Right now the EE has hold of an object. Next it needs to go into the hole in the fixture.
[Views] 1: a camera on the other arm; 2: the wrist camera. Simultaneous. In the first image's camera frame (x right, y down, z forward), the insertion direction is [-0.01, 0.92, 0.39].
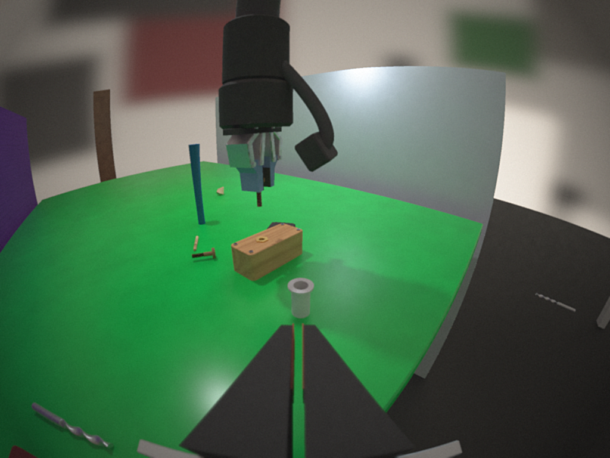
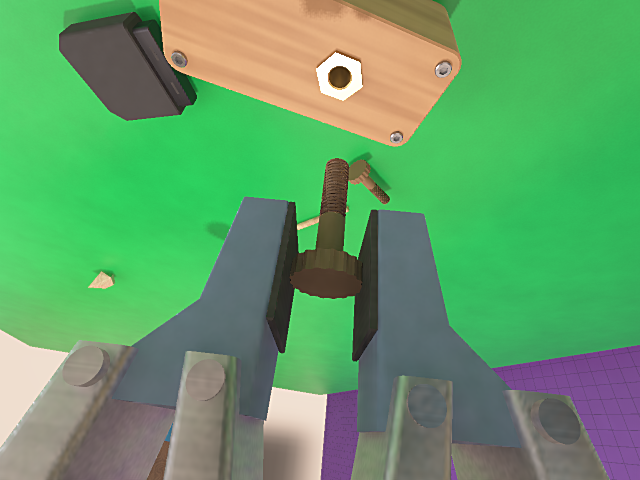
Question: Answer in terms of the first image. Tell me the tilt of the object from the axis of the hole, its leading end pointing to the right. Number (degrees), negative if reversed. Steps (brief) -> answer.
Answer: Leading end at (259, 206)
10 mm back along its center line: (259, 197)
If it were straight, that would be at (259, 197)
The difference has a component of 0.1 px to the left
At about 0.9 px/mm, that's 0.1 / 0.9 = 0.1 mm
Its rear end leans asin(0.1 / 10) = 1° that way, so its leading end points to the right
Final answer: 1
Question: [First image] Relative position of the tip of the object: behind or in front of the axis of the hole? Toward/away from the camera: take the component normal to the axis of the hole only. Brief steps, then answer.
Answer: The first image: leading end at (259, 206), hole at (261, 238)
The second image: leading end at (337, 166), hole at (339, 78)
Let g be the gap along the axis, d the offset away from the first image's camera, and s the offset to the right in the first image
s ≈ -0.4 mm
In the first image it looks 36.7 mm out along the axis: 0.91 g + 0.42 d = 36.7
In the second image it looks 2.0 mm across the axis (right is positive): -0.83 d - 0.56 s = 2.0
Solving: g = 41.3 mm, d = -2.1 mm
Final answer: In front
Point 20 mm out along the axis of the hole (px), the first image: (260, 223)
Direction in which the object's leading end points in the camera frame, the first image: [0.00, 0.92, 0.39]
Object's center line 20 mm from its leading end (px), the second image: (330, 233)
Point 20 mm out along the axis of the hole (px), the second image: (335, 115)
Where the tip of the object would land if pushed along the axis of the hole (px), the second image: (346, 76)
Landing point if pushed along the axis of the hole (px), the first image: (261, 239)
